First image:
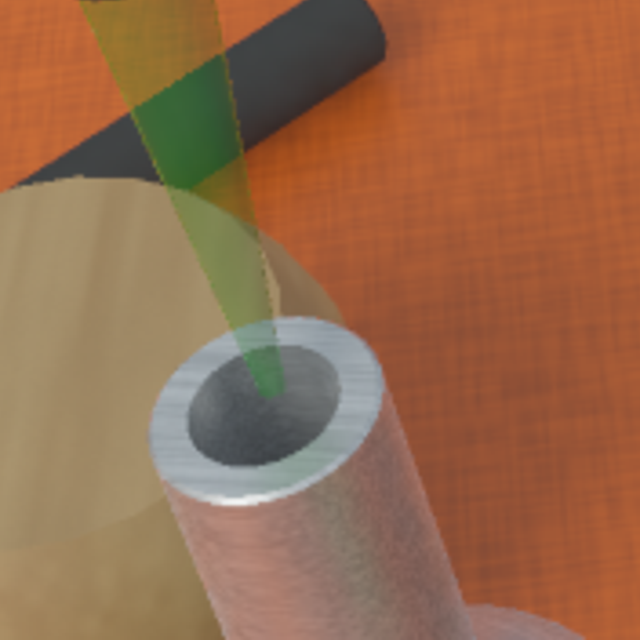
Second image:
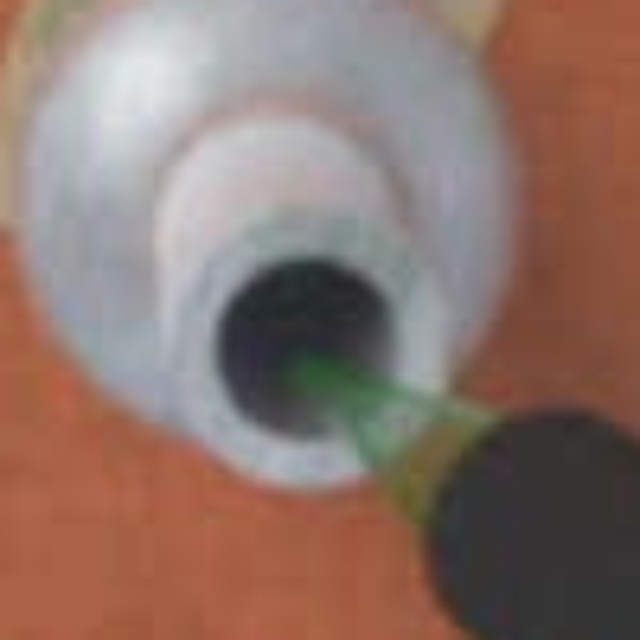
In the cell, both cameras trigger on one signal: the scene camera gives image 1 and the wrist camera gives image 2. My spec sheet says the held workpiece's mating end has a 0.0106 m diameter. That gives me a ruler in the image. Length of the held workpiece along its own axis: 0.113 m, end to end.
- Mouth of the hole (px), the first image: (263, 404)
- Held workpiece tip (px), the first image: (273, 389)
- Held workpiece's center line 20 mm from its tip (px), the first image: (204, 173)
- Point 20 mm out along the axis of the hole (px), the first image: (196, 227)
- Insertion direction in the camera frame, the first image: [0.21, 0.82, 0.54]
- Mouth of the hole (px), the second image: (308, 350)
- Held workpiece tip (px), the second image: (309, 372)
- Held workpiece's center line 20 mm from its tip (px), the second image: (415, 445)
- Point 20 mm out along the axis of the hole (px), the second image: (329, 427)
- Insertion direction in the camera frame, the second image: [-0.14, -0.41, 0.90]
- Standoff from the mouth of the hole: 1 mm
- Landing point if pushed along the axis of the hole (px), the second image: (308, 367)
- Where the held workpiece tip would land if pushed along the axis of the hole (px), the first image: (277, 401)
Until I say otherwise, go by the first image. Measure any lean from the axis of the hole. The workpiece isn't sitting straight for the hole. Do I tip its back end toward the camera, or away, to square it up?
Toward
